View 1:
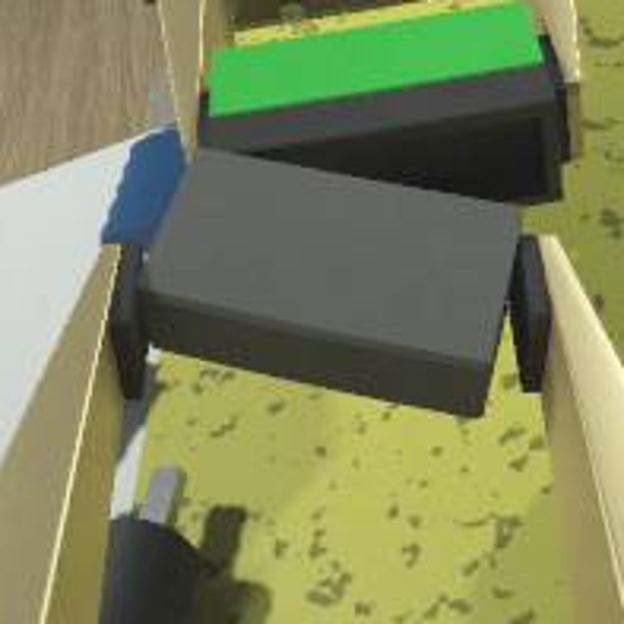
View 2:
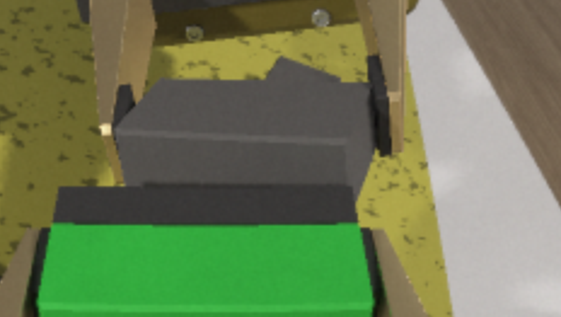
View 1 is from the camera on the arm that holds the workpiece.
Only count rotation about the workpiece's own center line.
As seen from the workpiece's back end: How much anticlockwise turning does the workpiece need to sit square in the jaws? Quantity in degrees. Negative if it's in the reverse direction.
-2

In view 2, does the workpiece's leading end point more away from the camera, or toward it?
Toward
